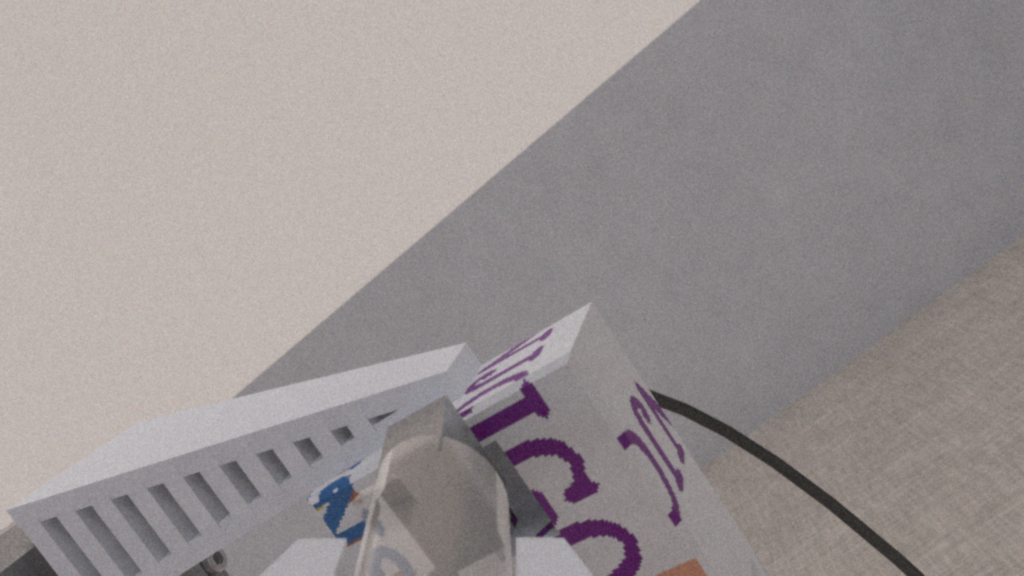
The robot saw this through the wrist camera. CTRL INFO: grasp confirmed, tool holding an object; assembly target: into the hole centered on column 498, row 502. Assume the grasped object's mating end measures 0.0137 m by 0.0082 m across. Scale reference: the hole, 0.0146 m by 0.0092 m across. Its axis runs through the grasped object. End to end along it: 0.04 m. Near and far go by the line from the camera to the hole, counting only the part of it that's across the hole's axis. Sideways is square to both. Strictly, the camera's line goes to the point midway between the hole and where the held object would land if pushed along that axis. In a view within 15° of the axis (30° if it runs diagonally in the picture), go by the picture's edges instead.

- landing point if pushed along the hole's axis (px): (454, 440)
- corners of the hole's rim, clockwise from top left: (438, 471), (496, 440), (560, 534), (501, 562)
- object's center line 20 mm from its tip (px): (438, 553)
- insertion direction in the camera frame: [0.21, -0.27, 0.94]

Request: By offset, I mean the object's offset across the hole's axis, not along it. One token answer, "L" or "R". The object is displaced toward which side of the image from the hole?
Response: L

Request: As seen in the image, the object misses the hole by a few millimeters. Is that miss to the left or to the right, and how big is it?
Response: To the left, 9 mm

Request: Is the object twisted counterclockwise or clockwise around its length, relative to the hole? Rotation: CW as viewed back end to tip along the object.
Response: clockwise

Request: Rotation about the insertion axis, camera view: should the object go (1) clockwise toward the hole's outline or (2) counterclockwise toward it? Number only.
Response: 2
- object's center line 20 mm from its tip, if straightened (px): (389, 543)

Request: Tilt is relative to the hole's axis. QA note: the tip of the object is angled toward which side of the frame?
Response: Left

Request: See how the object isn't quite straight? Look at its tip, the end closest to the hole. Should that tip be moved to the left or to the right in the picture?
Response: Right

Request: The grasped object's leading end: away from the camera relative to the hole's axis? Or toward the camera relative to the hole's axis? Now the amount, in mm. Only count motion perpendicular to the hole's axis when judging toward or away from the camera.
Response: toward, 5 mm
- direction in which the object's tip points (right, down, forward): [-0.03, -0.32, 0.95]
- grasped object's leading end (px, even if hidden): (447, 451)
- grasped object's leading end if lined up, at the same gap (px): (493, 515)
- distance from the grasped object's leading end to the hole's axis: 10 mm
